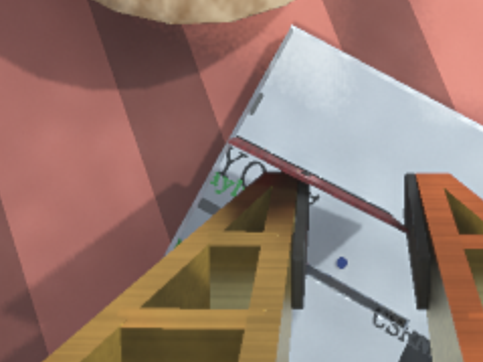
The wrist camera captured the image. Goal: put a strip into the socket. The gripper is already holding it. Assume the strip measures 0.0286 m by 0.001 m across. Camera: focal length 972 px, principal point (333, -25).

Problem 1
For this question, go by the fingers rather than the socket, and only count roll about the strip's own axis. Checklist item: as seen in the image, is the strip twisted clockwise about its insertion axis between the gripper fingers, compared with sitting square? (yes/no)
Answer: Yes

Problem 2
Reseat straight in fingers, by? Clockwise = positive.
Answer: -26°

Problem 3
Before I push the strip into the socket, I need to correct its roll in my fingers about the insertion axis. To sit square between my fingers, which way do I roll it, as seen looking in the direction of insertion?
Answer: Counterclockwise

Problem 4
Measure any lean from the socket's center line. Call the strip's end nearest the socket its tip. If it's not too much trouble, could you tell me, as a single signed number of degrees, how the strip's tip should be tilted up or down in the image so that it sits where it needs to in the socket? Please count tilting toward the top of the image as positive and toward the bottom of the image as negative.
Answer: -5°

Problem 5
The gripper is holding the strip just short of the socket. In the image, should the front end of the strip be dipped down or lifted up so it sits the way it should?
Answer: down

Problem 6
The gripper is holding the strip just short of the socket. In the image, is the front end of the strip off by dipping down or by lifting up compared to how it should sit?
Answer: up

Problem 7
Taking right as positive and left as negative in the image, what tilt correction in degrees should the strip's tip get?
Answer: 5°

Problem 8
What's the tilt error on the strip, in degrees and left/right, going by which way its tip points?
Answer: 5° left

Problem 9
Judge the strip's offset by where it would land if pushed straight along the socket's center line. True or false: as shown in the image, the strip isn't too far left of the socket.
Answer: False

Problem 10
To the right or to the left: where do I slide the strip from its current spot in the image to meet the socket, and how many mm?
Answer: To the right, 3.4 mm

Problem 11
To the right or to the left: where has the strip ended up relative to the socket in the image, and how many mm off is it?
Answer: To the left, 3.4 mm

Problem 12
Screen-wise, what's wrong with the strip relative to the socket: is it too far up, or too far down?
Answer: It's too far up on the screen.

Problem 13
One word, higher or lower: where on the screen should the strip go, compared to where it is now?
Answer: lower

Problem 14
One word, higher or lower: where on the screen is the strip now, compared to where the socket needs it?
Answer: higher

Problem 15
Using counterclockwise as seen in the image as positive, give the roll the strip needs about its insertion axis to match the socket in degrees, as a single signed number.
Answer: -2
